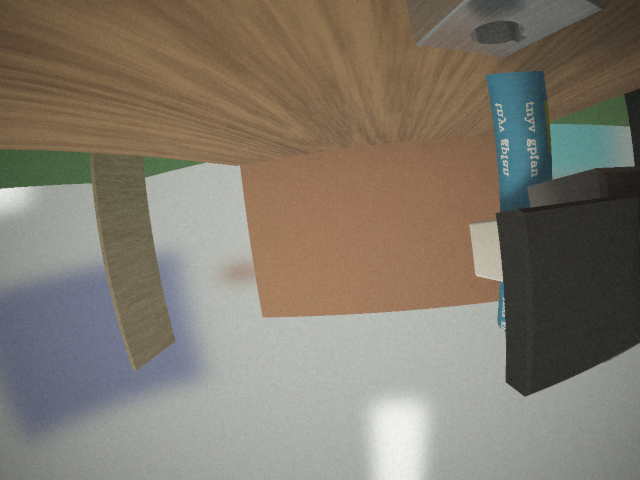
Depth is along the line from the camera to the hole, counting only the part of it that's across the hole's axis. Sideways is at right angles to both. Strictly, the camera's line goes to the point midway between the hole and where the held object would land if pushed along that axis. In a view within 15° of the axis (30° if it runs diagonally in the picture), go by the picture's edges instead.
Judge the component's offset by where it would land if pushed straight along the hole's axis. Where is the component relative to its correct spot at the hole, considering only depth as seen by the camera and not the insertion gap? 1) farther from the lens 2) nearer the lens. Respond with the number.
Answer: 1
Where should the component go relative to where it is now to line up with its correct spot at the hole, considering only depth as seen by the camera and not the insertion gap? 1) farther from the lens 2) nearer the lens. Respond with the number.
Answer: 2
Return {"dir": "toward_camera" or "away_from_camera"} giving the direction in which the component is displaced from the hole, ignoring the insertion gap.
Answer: {"dir": "away_from_camera"}
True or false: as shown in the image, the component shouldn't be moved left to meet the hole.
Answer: False
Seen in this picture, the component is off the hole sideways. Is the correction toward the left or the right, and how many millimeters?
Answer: Toward the left, 1.7 mm
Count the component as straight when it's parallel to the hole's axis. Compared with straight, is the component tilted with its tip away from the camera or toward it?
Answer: It's tilted with its tip toward the camera.
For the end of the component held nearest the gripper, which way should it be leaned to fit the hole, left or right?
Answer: right
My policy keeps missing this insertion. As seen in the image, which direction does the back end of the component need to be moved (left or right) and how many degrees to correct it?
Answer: Right, 3 degrees
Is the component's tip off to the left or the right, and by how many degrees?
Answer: The right, 3°
